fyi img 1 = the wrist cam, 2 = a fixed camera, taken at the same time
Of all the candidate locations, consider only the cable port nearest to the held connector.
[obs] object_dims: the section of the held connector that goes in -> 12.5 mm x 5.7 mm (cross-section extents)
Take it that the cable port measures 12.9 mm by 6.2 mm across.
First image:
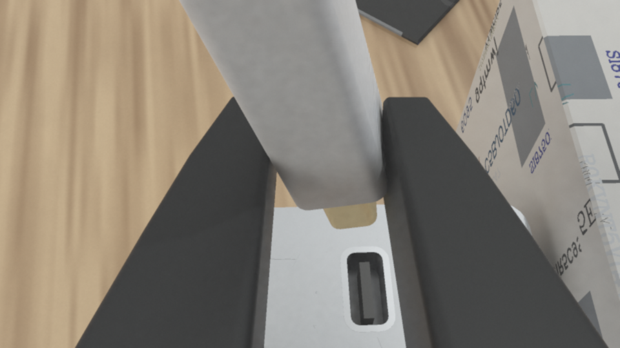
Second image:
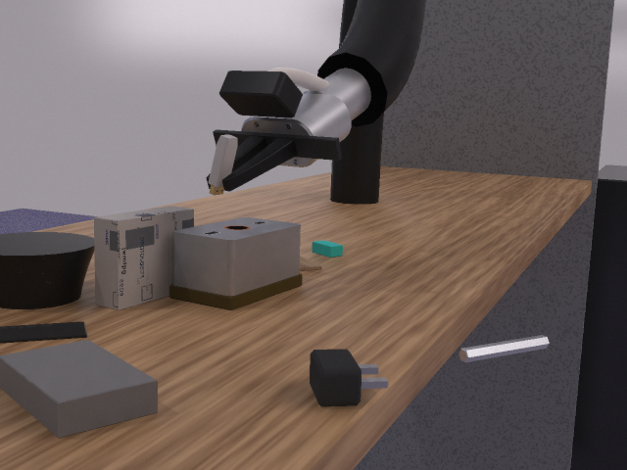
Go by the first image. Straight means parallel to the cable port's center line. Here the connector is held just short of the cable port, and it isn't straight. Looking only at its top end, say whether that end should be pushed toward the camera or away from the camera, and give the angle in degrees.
Away from the camera, 3°
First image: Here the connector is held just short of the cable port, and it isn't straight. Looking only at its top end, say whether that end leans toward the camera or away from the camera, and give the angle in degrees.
Toward the camera, 3°
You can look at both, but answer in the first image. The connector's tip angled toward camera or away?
away
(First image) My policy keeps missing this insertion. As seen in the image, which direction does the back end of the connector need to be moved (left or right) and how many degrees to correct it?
Right, 14 degrees
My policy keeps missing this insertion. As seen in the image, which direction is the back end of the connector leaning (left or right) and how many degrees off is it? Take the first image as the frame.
Left, 14 degrees
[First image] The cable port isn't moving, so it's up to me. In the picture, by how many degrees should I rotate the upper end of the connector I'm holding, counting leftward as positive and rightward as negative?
-14°
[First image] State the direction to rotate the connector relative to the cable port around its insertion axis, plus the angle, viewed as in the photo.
counterclockwise, 2°
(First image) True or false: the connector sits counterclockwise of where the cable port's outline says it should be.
False.
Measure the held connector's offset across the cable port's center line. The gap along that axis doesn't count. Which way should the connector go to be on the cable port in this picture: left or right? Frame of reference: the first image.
right
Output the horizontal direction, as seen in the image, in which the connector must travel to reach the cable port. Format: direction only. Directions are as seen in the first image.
right
